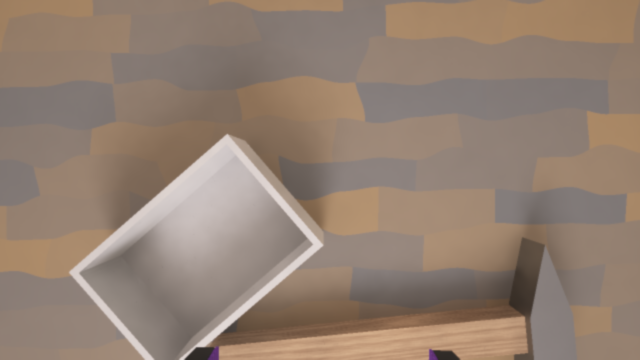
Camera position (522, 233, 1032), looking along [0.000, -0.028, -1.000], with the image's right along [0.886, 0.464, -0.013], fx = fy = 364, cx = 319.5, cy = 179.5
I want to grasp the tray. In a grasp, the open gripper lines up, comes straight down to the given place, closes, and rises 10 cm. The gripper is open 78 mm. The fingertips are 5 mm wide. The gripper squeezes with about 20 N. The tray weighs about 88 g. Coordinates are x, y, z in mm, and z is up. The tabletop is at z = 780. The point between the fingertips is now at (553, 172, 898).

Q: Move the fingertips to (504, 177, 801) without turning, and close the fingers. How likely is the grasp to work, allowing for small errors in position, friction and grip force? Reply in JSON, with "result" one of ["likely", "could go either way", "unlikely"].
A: {"result": "could go either way"}

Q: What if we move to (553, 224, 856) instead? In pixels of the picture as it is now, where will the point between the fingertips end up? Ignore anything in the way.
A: (373, 217)

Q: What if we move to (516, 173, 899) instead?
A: (234, 307)
